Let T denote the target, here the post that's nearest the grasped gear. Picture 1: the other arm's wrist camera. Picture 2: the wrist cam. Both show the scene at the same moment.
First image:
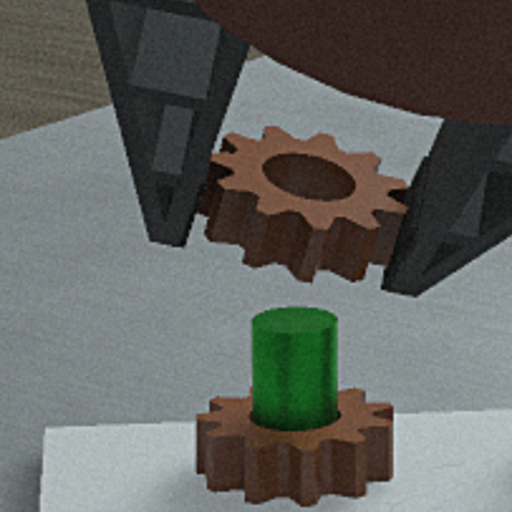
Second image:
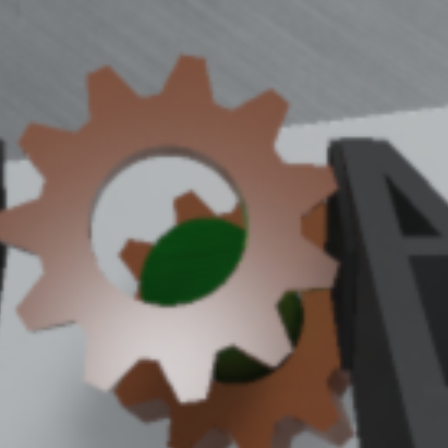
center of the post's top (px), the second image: (203, 280)
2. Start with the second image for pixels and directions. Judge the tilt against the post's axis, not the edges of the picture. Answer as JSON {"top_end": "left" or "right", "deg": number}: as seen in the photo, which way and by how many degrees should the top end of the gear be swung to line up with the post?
{"top_end": "left", "deg": 14}
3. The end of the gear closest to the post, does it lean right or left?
It leans left.
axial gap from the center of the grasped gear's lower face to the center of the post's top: 11.5 mm
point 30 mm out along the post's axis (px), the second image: (99, 170)
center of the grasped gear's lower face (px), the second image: (168, 232)
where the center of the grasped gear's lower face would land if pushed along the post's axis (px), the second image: (203, 271)
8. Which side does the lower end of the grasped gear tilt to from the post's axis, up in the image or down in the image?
up
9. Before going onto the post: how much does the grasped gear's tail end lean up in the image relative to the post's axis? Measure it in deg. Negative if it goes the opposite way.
-12
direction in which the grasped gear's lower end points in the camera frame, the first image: [-0.13, 0.78, 0.62]
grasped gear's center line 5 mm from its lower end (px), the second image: (168, 228)
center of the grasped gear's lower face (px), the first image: (294, 229)
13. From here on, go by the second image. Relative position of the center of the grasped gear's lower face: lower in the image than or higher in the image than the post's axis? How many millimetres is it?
higher, 0.8 mm
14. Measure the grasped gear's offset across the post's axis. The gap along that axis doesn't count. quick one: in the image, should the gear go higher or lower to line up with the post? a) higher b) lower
b
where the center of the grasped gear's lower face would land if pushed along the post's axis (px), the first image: (294, 318)
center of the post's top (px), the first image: (294, 319)
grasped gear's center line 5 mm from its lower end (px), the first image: (304, 194)
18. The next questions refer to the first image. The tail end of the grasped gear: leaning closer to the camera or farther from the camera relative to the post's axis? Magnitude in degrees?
closer, 13°
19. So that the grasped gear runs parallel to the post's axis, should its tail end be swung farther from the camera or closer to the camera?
farther
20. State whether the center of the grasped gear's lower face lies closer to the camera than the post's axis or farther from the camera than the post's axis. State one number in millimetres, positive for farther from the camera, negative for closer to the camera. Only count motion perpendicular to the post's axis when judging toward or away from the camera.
0.8
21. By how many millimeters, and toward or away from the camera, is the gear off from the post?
0.8 mm away from the camera.
